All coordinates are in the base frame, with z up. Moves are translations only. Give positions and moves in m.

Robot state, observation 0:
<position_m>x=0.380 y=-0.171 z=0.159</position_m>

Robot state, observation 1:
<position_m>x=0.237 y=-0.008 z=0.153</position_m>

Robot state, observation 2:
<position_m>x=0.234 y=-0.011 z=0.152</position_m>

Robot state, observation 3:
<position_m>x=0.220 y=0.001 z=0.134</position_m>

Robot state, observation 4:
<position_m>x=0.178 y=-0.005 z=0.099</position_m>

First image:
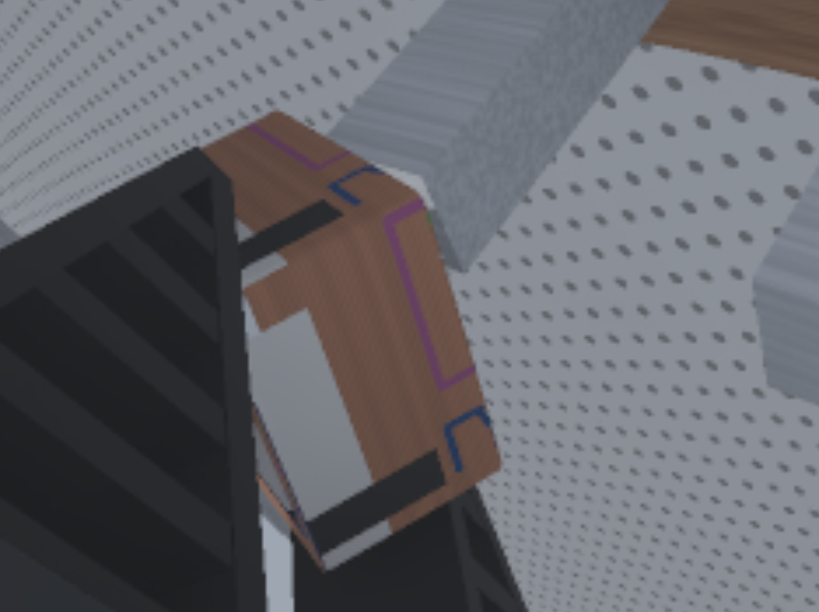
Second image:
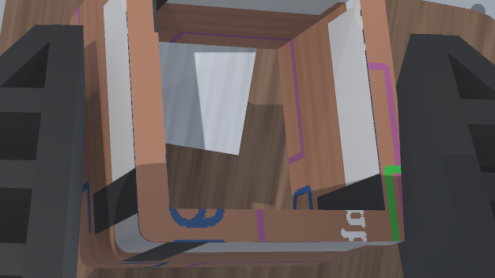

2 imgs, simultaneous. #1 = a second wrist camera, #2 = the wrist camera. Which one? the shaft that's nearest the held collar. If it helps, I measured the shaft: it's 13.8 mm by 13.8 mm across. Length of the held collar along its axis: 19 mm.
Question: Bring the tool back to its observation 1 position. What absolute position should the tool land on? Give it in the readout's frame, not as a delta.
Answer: x=0.237 y=-0.008 z=0.153
